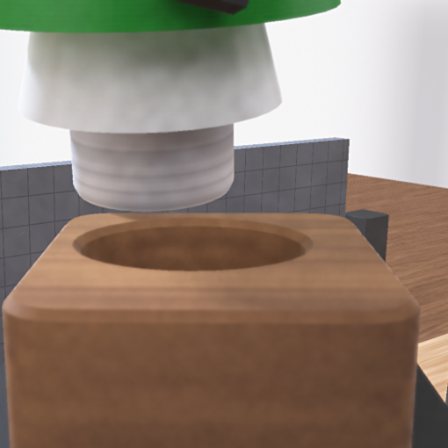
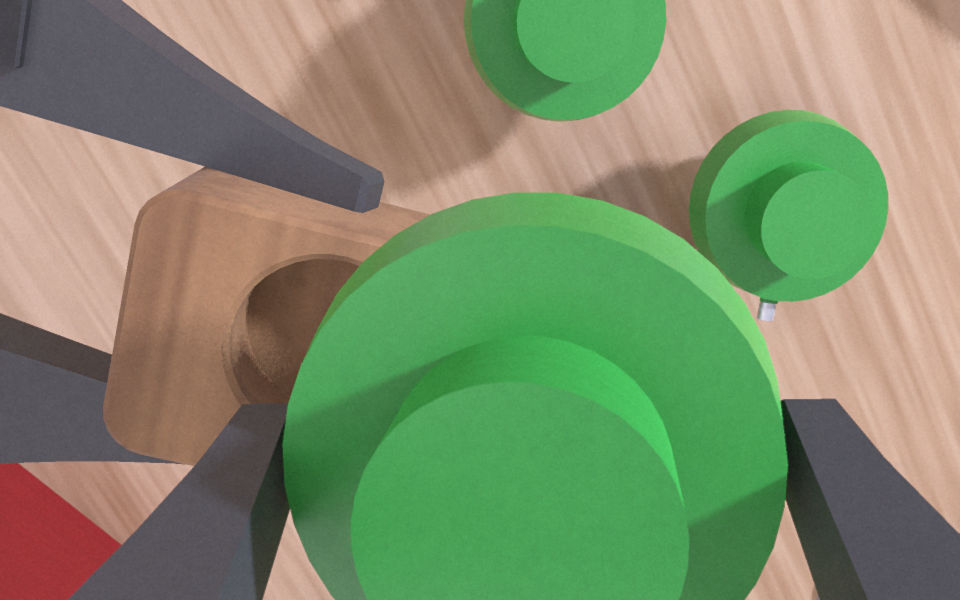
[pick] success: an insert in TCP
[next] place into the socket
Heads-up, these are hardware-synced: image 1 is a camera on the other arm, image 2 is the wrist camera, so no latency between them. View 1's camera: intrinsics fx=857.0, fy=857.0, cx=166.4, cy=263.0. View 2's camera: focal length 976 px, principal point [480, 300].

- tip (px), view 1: [154, 186]
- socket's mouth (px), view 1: [192, 241]
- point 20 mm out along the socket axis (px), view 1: [192, 82]
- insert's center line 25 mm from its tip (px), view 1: [147, 30]
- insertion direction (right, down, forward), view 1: [0.01, 0.97, 0.24]
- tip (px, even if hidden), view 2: [545, 365]
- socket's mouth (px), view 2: [325, 354]
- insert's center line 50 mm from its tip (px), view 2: [522, 507]
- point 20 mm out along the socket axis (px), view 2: [306, 404]
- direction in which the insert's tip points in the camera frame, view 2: [0.11, -0.22, 0.97]
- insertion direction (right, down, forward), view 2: [-0.03, -0.27, 0.96]
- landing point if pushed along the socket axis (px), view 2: [544, 360]
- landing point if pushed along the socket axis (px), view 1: [154, 198]

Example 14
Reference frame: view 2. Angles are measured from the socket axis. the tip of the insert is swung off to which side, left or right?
right

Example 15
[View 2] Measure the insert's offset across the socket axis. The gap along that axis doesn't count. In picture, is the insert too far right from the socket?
Yes

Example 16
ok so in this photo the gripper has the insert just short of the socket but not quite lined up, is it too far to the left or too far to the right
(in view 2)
too far to the right

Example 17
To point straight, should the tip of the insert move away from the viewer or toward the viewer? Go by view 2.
toward
